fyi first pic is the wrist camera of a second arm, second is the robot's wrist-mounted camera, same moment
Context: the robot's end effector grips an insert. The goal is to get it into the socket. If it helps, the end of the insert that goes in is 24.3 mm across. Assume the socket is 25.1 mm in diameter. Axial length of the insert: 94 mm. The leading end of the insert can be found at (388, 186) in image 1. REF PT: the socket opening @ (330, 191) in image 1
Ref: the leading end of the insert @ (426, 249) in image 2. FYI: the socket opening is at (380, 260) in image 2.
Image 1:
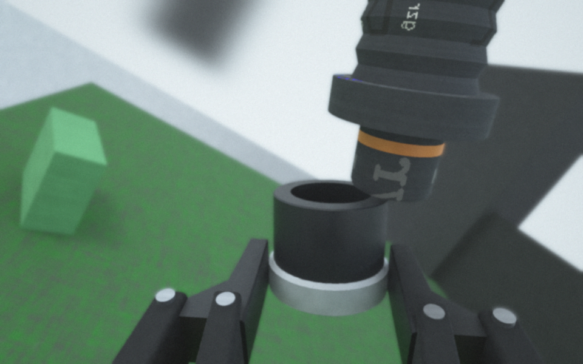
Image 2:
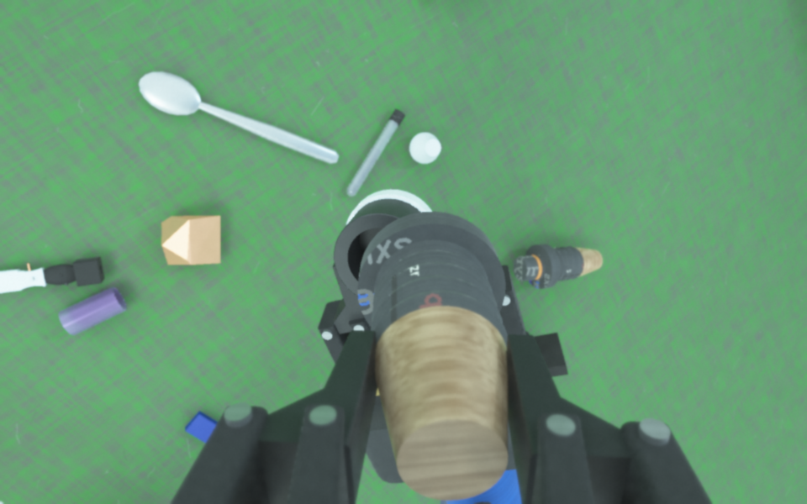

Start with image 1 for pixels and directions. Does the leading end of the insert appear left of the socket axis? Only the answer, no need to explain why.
no
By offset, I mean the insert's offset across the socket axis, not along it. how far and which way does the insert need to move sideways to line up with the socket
17.7 mm left
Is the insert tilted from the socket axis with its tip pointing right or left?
left
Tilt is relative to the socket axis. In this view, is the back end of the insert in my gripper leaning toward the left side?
No
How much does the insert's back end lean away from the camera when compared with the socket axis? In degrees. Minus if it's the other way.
-6.2
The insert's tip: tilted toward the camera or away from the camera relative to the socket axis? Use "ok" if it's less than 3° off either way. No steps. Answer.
away
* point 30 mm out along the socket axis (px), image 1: (334, 92)
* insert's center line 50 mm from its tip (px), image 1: (429, 7)
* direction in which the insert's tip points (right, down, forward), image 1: [-0.11, 0.93, 0.36]
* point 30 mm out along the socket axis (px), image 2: (363, 295)
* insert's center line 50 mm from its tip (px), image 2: (436, 328)
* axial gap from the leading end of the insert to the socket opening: 2.2 mm
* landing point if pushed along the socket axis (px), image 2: (426, 247)
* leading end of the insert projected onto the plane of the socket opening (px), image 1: (388, 193)
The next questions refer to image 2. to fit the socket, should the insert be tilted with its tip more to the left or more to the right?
right
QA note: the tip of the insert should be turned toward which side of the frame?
Right
